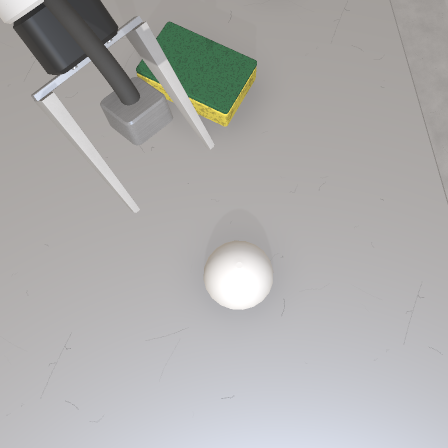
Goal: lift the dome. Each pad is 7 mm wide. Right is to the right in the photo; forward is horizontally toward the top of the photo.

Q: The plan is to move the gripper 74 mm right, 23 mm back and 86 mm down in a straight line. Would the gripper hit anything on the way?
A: Yes.
